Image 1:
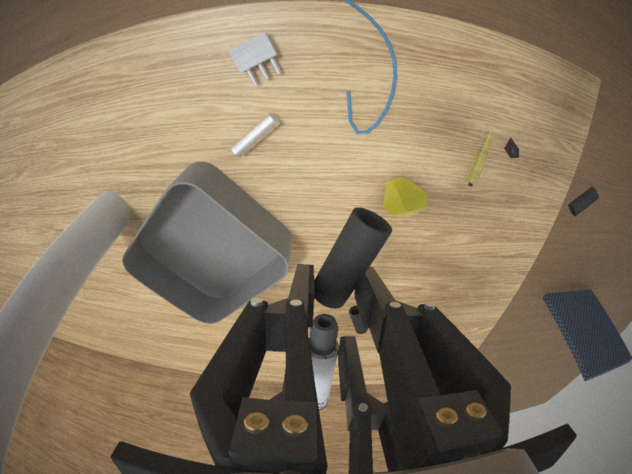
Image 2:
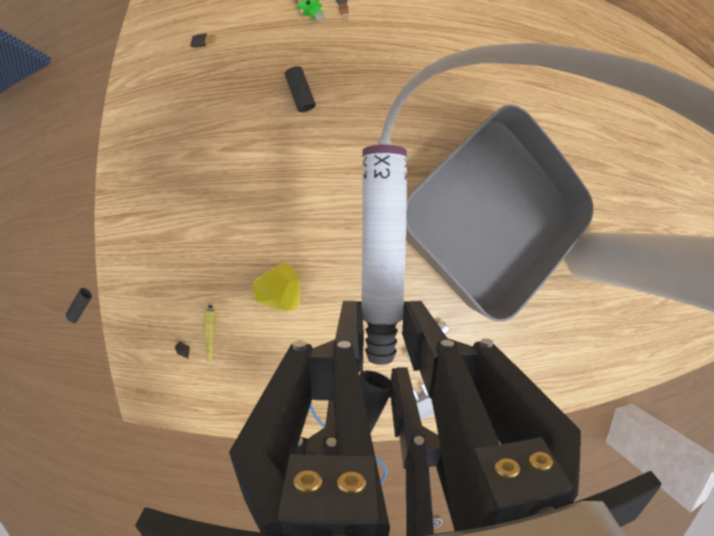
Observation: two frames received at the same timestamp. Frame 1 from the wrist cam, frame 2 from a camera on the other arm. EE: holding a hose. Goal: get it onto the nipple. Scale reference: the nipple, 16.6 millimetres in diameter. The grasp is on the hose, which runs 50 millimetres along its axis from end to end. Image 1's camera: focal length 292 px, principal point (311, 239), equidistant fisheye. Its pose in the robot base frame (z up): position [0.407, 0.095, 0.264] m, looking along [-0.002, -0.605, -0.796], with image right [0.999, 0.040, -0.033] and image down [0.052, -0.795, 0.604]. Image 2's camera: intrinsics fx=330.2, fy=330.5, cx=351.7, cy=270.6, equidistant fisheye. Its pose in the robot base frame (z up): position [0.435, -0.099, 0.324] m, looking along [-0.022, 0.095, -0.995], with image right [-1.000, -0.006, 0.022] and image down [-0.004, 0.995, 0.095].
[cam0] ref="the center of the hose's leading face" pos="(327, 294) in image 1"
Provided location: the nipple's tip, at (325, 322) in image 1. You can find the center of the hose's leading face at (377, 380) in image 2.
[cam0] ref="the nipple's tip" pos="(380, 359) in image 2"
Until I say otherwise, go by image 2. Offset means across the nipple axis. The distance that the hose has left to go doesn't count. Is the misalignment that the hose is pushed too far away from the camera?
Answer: Yes

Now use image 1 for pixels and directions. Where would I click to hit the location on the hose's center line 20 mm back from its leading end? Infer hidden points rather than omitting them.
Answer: (344, 267)

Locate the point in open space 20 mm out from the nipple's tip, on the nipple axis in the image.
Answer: (327, 297)

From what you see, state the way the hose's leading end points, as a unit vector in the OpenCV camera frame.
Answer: [-0.39, 0.78, 0.49]

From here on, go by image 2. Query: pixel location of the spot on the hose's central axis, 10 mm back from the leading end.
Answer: (370, 394)

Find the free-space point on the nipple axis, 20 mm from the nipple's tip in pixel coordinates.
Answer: (379, 393)

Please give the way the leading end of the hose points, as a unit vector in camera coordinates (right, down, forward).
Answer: [0.36, -0.92, -0.17]

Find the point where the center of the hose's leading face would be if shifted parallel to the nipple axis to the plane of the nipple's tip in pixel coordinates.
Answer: (378, 354)

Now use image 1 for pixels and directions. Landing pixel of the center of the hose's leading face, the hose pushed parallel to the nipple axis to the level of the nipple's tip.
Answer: (325, 313)

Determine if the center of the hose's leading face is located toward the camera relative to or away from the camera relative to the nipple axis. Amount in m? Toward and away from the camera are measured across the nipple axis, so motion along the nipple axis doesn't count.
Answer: Away, 0.0067 m
